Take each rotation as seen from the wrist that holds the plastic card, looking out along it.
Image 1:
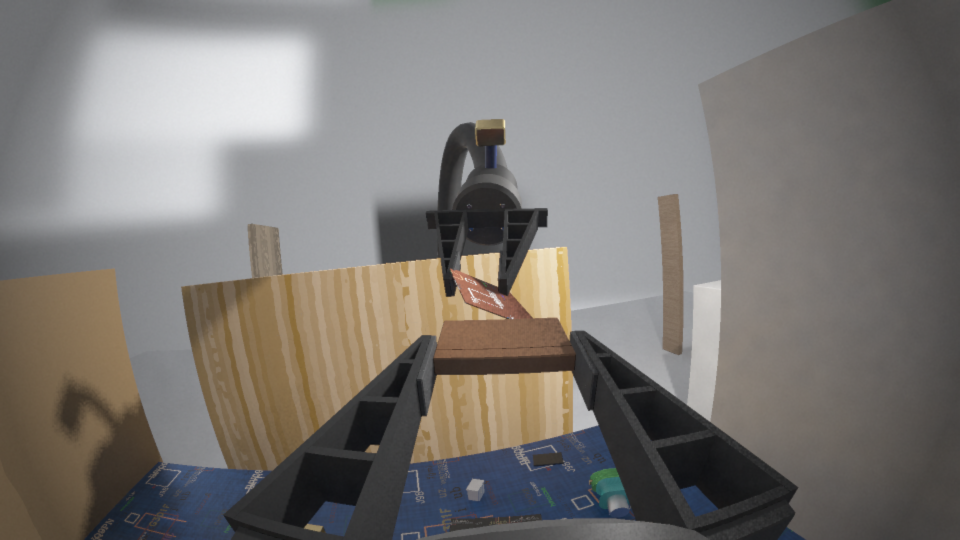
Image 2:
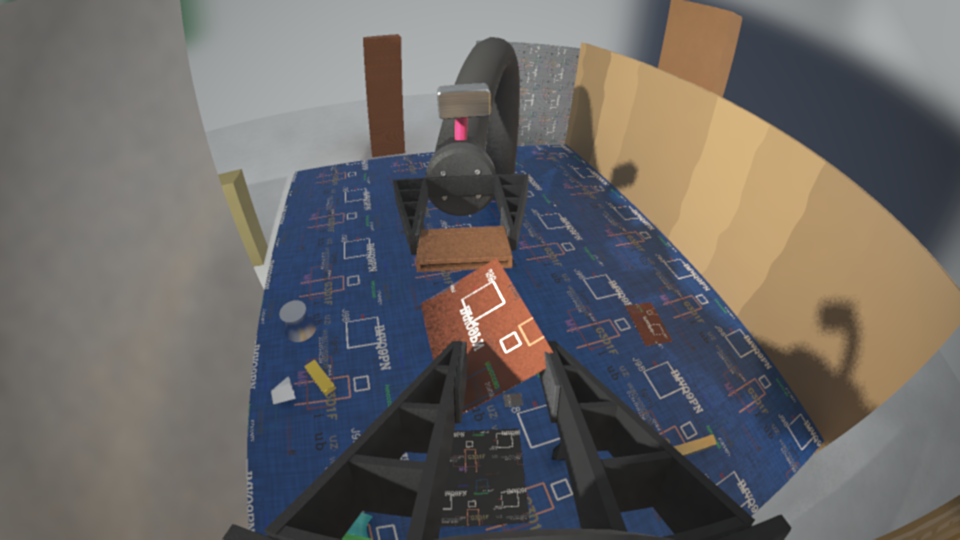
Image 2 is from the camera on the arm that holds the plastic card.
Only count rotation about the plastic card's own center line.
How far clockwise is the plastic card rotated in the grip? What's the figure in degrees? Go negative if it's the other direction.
-26.7
